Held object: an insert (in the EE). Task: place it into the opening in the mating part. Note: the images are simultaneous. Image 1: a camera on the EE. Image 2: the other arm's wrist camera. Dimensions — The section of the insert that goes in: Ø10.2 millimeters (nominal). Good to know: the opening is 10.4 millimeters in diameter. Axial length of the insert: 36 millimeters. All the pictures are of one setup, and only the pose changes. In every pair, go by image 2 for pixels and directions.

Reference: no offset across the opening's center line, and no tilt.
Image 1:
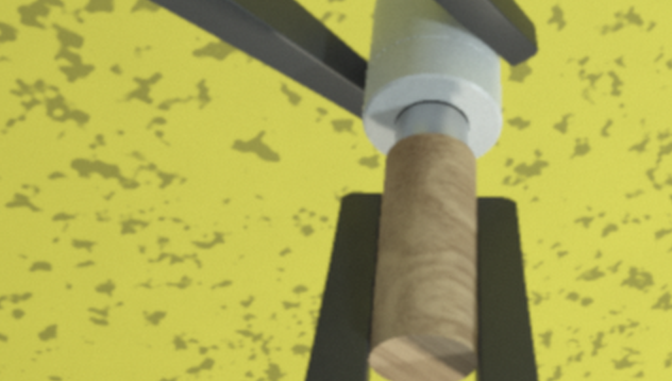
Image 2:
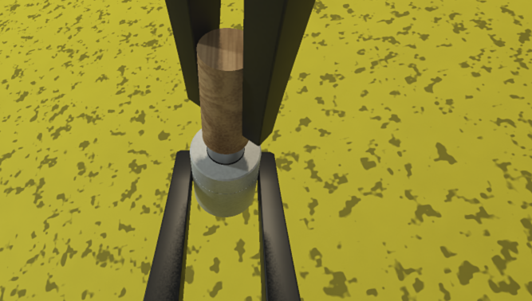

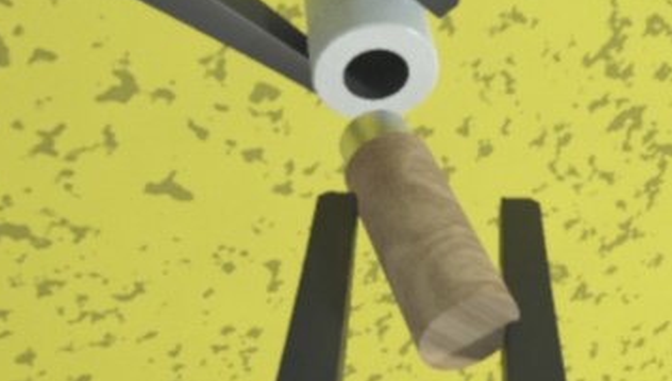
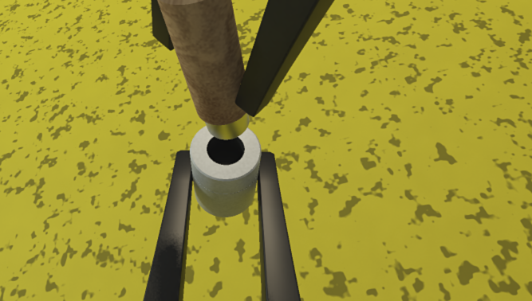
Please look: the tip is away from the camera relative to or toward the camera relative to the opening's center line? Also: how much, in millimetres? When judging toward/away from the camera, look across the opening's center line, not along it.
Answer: toward, 2.9 mm
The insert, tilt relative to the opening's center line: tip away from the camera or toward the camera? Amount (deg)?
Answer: toward, 3.8°
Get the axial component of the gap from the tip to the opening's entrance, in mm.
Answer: 15.6 mm

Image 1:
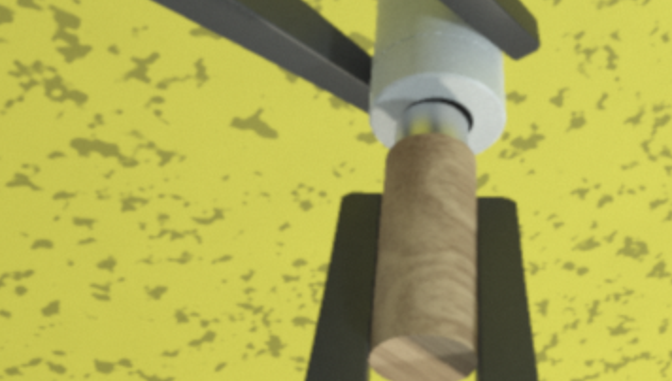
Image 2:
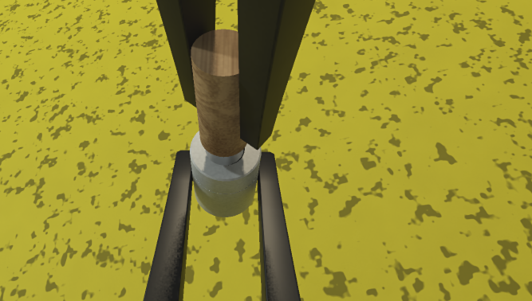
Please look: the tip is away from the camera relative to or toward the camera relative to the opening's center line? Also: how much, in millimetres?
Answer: toward, 1.6 mm
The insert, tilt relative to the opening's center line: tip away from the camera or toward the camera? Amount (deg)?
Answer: away, 2.3°
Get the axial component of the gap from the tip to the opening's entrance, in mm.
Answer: 2.1 mm

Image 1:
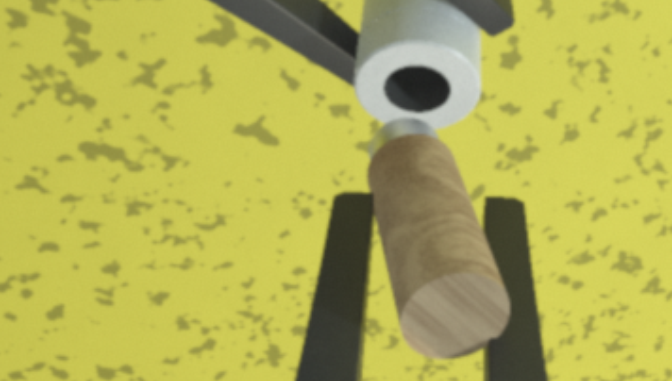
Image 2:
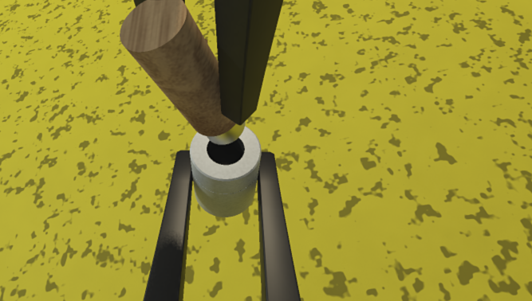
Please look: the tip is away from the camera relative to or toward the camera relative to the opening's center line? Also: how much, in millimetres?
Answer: toward, 2.4 mm
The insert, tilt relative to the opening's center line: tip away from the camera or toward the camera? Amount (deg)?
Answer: away, 6.3°
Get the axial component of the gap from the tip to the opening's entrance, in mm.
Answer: 13.6 mm
